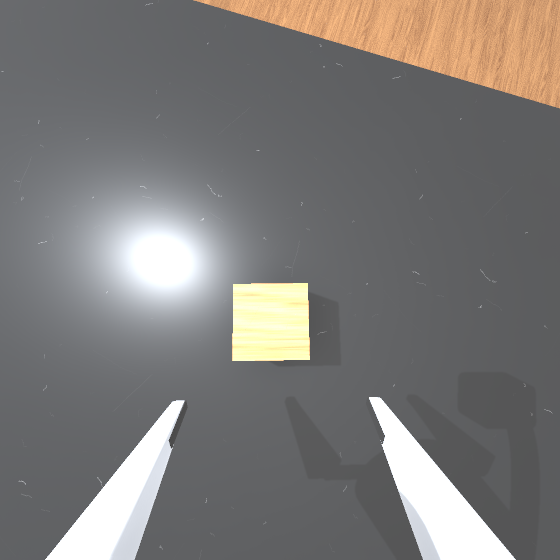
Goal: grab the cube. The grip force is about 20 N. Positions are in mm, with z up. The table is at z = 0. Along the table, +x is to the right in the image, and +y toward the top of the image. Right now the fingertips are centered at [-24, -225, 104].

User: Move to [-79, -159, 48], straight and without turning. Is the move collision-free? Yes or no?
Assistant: No

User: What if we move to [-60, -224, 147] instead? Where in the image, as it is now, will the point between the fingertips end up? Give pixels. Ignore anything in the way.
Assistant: [177, 445]

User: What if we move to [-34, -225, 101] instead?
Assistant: [260, 399]
